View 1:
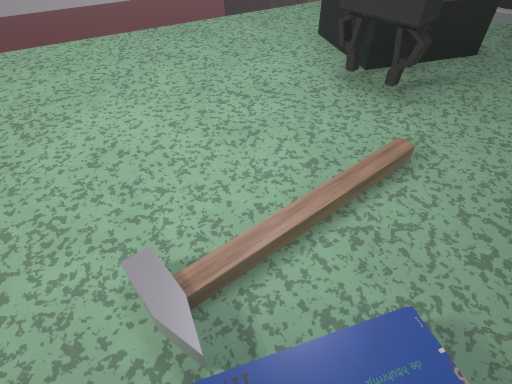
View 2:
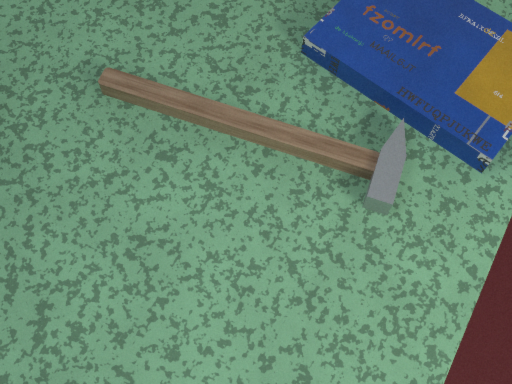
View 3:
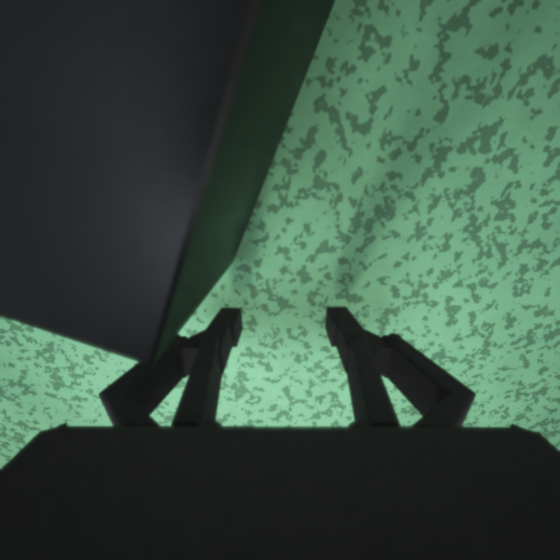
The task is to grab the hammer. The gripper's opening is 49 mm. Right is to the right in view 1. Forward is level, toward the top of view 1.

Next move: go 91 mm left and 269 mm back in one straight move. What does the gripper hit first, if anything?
The hammer
